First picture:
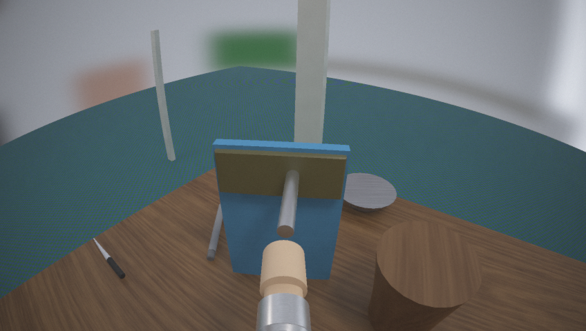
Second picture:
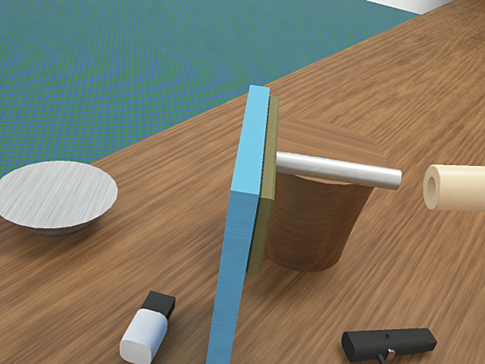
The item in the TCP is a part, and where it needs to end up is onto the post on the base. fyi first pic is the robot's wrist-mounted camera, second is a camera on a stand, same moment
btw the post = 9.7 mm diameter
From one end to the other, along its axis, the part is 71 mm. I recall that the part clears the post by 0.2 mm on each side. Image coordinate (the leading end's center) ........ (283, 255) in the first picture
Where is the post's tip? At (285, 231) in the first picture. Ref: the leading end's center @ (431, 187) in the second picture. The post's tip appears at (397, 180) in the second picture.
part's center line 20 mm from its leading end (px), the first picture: (283, 284)
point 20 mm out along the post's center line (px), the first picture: (281, 258)
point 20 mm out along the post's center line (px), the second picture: (440, 186)
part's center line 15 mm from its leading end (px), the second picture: (463, 188)
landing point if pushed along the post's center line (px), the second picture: (396, 182)
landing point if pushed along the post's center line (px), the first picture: (286, 233)
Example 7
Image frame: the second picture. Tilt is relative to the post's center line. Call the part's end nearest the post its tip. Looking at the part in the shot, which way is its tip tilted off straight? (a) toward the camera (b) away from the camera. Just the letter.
a
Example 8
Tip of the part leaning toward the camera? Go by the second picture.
Yes
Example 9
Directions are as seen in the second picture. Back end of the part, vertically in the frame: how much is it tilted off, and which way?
7°, up
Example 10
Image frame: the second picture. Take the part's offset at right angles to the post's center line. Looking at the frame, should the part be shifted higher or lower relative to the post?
Higher
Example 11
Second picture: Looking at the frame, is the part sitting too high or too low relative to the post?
Too low
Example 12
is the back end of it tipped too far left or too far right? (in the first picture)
right
